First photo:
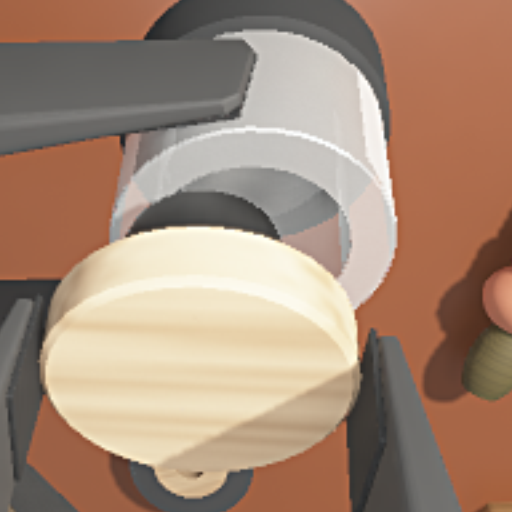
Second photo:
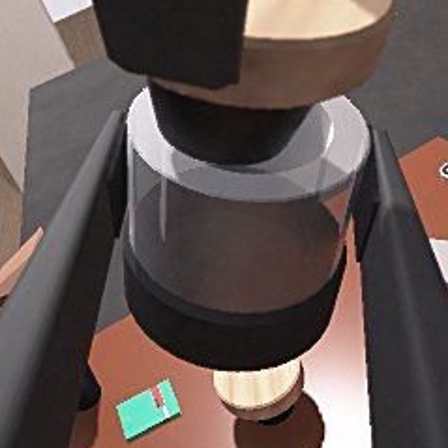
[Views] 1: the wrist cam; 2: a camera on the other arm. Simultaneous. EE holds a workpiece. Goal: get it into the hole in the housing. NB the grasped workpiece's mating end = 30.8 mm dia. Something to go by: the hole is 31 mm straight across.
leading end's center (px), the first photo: x=201, y=247
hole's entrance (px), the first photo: x=248, y=248
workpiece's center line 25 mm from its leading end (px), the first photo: x=195, y=375
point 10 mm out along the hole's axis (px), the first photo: x=246, y=291
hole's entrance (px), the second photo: x=246, y=120
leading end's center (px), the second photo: x=223, y=124
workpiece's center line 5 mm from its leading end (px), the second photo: x=227, y=99
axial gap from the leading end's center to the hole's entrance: 3 mm
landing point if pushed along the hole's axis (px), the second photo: x=221, y=137
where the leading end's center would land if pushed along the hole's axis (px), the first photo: x=202, y=235

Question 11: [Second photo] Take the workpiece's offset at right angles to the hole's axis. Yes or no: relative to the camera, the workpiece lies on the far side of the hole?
No

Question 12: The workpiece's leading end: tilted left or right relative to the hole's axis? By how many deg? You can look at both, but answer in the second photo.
left, 4°

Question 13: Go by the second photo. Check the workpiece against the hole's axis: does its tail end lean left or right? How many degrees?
right, 4°
